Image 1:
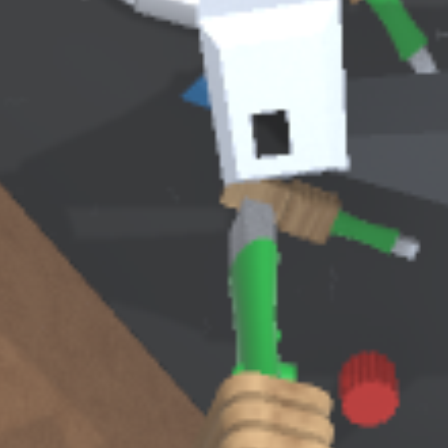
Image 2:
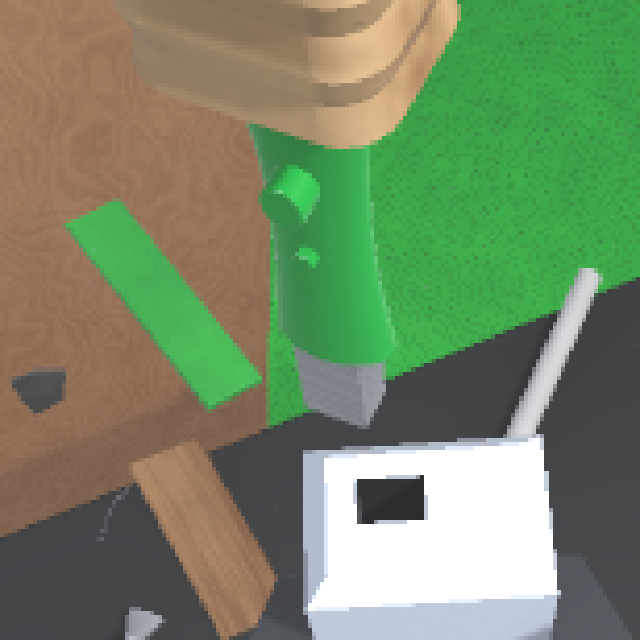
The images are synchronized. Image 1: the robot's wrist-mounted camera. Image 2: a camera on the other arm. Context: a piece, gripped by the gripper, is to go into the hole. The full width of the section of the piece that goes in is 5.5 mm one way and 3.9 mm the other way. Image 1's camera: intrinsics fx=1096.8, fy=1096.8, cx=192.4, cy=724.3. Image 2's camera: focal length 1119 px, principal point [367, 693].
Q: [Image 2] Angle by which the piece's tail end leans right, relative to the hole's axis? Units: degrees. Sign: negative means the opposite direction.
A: +1
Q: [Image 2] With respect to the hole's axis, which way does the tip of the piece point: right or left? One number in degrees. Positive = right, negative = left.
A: -1
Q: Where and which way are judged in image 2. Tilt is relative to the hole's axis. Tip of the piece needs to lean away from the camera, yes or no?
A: No
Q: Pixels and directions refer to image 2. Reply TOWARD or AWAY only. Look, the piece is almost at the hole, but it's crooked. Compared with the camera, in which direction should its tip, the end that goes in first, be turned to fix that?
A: TOWARD
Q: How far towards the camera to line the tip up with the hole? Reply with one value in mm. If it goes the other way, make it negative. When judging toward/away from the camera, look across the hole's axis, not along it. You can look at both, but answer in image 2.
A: +3.2
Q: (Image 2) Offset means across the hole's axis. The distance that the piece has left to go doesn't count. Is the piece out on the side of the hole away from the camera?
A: Yes
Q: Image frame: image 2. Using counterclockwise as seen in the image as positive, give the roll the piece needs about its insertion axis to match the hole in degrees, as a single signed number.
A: 28
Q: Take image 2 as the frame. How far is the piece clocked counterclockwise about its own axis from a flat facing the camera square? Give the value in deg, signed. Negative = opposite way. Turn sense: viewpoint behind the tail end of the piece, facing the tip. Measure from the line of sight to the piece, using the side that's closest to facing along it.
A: -33
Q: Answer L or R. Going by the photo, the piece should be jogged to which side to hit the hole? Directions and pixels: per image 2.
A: R
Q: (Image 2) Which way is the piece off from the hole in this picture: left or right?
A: left
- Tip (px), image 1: [251, 218]
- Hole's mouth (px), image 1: [271, 134]
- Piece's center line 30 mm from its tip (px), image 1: [258, 398]
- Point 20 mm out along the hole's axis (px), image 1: [273, 245]
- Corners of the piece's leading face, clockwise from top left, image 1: [244, 196], [273, 204], [257, 239], [229, 232]
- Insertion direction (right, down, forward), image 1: [0.02, -0.90, 0.43]
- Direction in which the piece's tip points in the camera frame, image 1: [0.00, -0.89, 0.45]
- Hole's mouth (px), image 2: [390, 499]
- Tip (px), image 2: [346, 400]
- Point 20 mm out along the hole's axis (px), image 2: [374, 362]
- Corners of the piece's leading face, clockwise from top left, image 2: [326, 371], [386, 393], [365, 430], [305, 408]
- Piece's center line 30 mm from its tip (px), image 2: [304, 100]
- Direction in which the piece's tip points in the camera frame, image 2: [0.06, 0.33, 0.94]
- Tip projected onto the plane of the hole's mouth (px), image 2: [357, 474]
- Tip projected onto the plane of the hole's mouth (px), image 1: [250, 157]
